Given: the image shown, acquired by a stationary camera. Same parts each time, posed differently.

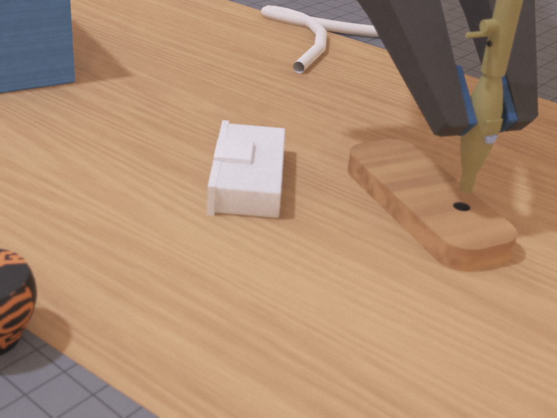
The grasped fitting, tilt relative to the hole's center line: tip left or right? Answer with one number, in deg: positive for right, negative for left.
0
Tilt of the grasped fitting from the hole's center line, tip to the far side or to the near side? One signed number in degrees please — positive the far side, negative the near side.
0
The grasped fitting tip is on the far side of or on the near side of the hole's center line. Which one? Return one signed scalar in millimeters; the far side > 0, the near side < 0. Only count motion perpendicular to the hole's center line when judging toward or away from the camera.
0
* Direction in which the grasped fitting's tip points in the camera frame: [-0.08, 0.85, 0.52]

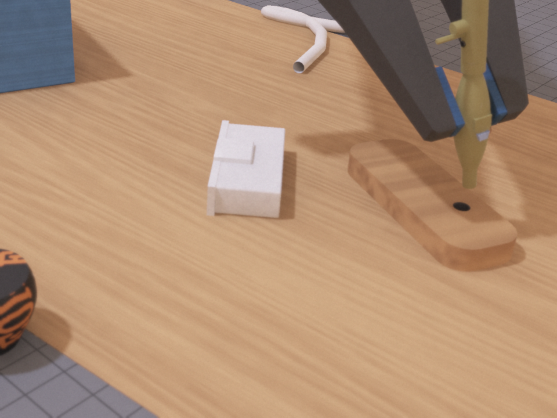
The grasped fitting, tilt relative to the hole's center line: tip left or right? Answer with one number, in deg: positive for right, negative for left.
9
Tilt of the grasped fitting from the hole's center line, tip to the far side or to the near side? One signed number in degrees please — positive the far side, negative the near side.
7
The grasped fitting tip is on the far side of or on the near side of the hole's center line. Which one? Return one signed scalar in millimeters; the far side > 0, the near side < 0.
-1
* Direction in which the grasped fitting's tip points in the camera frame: [0.11, 0.81, 0.57]

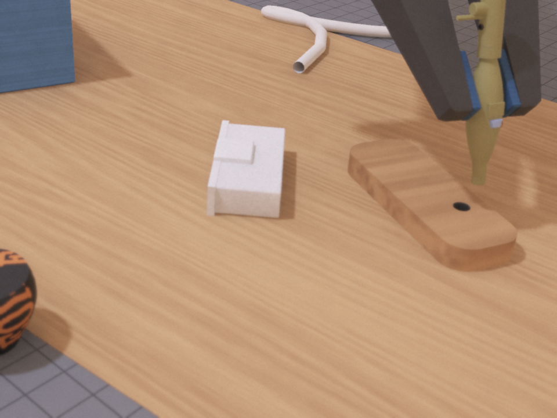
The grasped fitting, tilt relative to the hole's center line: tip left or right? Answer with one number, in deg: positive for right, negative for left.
8
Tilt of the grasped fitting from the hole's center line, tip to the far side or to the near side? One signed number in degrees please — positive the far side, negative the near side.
-9
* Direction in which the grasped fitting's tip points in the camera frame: [0.01, 0.93, 0.36]

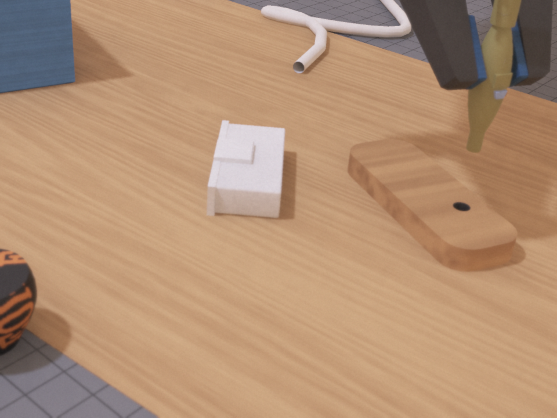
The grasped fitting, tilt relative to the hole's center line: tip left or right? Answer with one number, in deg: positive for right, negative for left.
0
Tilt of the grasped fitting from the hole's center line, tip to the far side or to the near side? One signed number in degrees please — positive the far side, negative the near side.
0
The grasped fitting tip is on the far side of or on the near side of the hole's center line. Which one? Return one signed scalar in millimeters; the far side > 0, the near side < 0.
-1
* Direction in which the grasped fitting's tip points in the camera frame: [-0.08, 0.85, 0.52]

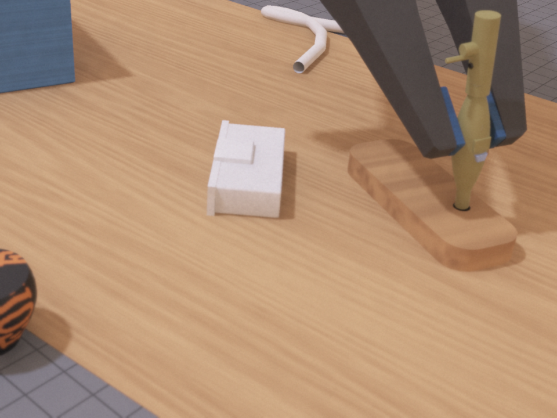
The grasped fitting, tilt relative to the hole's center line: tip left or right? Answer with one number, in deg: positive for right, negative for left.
4
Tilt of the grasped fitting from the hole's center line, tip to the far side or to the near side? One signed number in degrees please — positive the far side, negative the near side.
3
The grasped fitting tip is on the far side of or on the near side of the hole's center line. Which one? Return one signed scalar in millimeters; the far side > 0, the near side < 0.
0
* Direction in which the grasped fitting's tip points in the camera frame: [0.01, 0.84, 0.55]
